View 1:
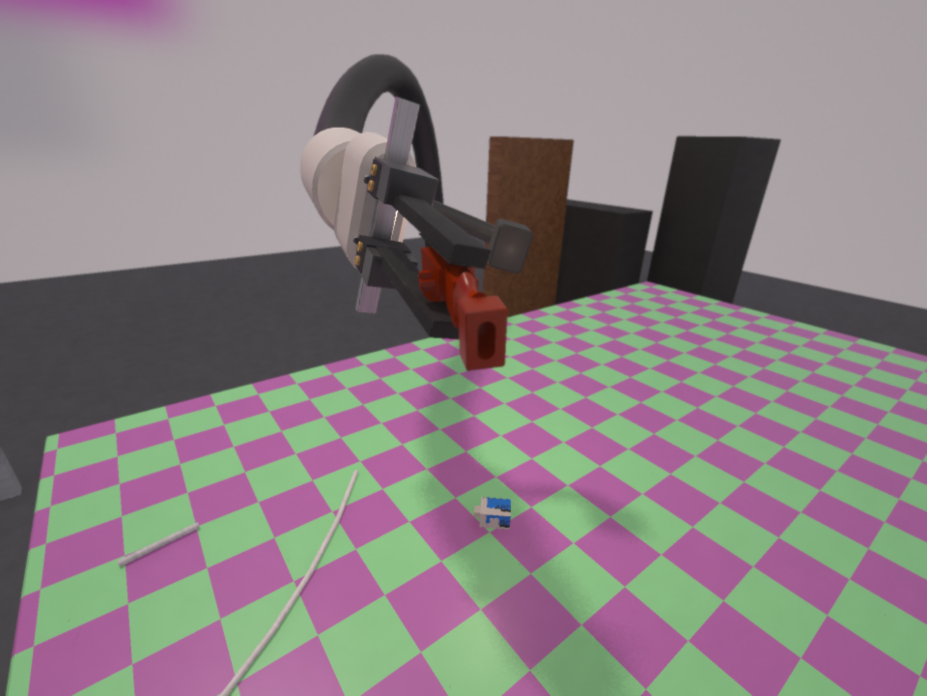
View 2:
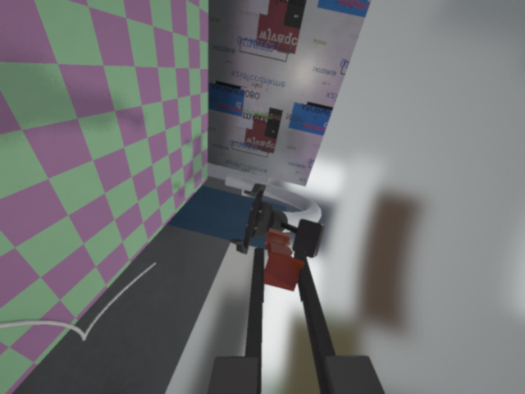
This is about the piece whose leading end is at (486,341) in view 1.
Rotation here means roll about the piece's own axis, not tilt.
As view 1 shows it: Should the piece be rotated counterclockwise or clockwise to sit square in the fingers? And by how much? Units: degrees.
clockwise, 17°

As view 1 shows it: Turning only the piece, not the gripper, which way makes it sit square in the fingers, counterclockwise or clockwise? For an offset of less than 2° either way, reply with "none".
clockwise

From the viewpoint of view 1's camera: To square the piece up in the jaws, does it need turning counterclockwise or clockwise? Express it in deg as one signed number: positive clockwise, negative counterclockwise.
17

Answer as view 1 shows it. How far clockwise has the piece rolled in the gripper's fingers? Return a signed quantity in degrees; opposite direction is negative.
-17
